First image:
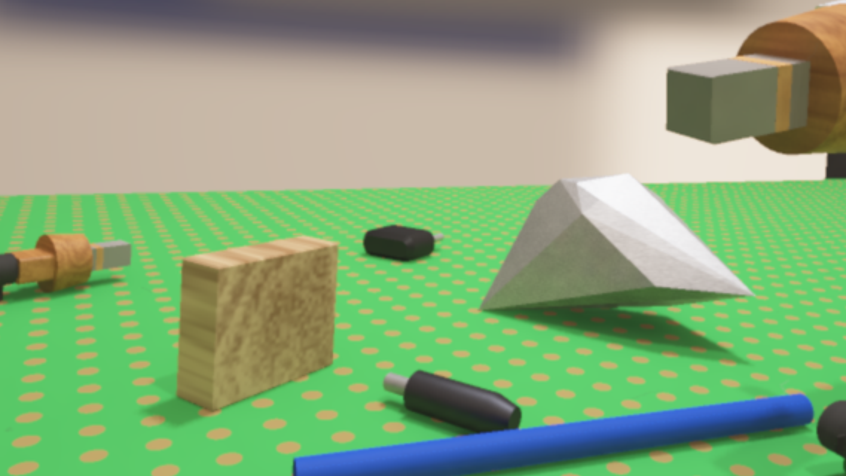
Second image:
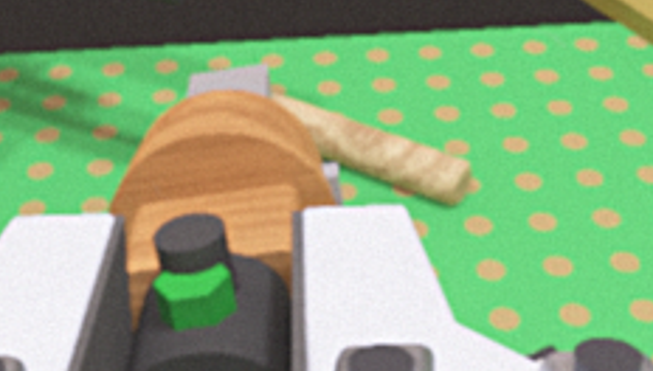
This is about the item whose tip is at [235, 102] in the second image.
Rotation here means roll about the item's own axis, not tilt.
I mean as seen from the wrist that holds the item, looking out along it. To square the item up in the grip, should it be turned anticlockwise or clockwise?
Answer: Clockwise
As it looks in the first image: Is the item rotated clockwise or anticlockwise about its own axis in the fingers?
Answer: Clockwise
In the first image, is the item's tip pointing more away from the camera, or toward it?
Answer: Toward
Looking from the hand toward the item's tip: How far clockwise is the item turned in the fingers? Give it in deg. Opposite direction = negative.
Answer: -7
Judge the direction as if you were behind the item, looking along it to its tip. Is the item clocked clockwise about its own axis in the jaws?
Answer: No
